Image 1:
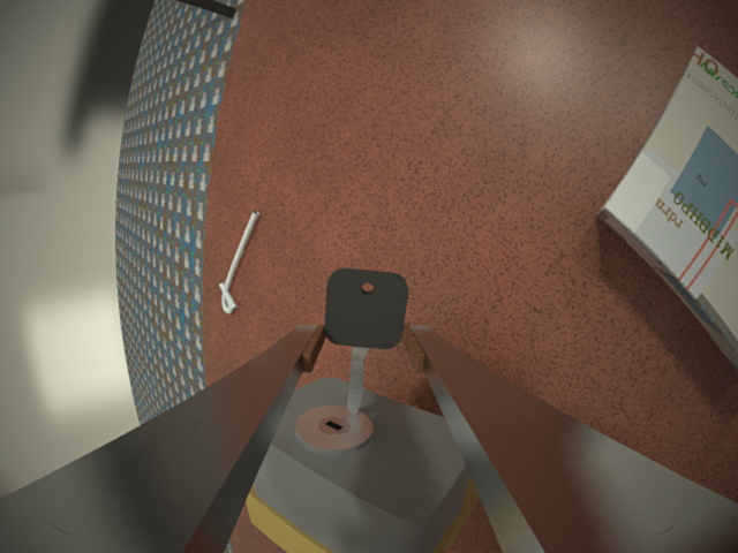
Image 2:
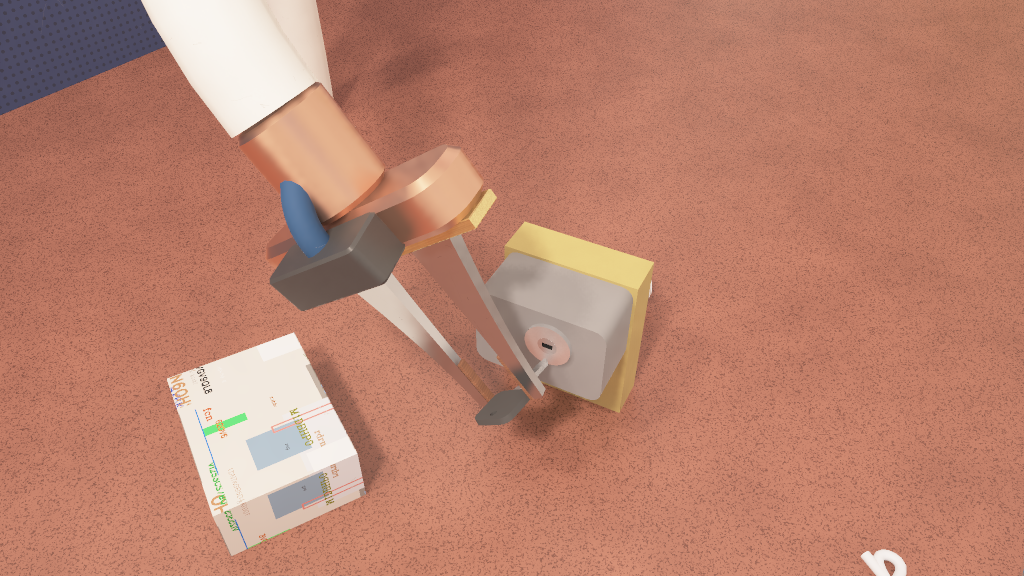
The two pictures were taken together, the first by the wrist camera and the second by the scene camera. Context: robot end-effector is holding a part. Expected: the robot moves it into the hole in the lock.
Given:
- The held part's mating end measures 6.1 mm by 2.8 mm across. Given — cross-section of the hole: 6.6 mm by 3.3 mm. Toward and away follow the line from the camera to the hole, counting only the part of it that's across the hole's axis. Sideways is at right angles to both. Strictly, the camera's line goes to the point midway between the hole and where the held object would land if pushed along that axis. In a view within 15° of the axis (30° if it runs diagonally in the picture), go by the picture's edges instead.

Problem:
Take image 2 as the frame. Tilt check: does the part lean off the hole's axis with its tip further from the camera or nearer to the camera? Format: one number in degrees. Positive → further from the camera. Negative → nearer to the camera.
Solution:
+1
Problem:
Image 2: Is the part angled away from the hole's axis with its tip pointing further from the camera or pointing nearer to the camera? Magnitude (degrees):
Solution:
further, 1°
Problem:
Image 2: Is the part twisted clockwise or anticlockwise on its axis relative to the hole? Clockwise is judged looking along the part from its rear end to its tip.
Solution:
anticlockwise
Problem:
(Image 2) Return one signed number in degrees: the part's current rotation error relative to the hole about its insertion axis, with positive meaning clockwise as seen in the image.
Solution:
-36
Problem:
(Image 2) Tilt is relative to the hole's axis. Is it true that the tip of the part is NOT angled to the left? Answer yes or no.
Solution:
yes
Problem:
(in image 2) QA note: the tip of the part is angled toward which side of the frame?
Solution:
Right
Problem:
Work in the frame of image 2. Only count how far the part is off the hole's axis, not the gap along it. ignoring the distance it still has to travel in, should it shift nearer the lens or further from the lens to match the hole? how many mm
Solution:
nearer the lens, 11.1 mm
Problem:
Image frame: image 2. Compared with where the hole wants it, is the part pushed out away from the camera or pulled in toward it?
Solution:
Pushed out
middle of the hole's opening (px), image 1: [334, 425]
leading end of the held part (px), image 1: [354, 412]
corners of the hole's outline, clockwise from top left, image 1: [324, 424], [330, 420], [343, 427], [338, 430]
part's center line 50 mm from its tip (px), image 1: [367, 293]
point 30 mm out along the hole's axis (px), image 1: [335, 352]
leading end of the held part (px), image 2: [545, 360]
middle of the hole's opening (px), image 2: [547, 346]
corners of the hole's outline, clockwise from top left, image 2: [541, 342], [552, 346], [552, 350], [541, 346]
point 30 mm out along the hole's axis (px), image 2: [523, 381]
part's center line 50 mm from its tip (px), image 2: [497, 413]
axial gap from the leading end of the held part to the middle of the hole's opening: 0.4 mm
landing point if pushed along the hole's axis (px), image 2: [546, 360]
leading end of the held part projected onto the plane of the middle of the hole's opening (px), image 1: [354, 413]
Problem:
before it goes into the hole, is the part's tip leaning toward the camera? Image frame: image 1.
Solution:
no
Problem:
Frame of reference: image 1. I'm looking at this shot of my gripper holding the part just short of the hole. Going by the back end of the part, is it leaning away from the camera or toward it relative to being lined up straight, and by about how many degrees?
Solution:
Toward the camera, 7°
